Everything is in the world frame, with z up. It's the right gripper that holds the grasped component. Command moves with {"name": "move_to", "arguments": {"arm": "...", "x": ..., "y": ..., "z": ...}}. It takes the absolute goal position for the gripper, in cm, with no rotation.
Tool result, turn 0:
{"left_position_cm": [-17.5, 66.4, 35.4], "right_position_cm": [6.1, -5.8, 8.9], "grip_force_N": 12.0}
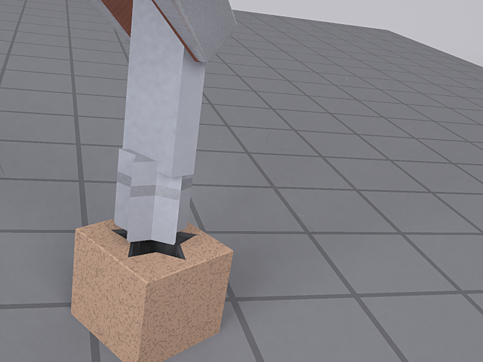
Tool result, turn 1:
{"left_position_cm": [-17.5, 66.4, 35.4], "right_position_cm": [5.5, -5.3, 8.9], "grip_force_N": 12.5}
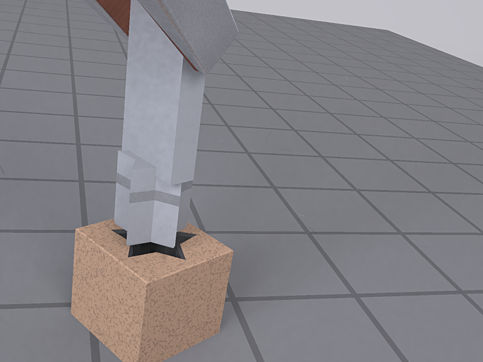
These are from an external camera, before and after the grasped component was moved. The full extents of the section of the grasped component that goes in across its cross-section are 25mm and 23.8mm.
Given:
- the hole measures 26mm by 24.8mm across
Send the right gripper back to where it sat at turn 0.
{"name": "move_to", "arguments": {"arm": "right", "x": 6.1, "y": -5.8, "z": 8.9}}

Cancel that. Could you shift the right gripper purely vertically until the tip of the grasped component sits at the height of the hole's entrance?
{"name": "move_to", "arguments": {"arm": "right", "x": 5.5, "y": -5.3, "z": 8.7}}
